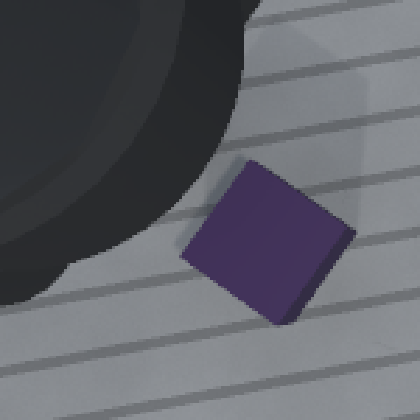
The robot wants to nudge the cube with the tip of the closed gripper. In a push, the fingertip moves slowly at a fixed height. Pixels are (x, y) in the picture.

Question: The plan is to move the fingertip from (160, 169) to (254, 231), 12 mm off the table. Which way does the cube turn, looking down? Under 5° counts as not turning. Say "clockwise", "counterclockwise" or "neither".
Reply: neither
